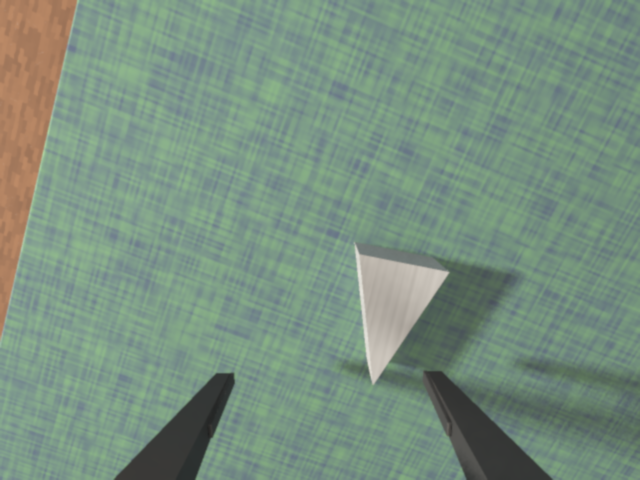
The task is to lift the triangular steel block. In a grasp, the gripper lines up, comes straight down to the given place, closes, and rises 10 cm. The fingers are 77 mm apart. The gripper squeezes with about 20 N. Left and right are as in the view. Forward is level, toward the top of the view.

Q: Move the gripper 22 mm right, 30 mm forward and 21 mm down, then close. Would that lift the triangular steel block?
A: Yes.

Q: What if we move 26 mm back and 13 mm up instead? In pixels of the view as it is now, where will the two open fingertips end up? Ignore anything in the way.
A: (230, 456) and (427, 455)
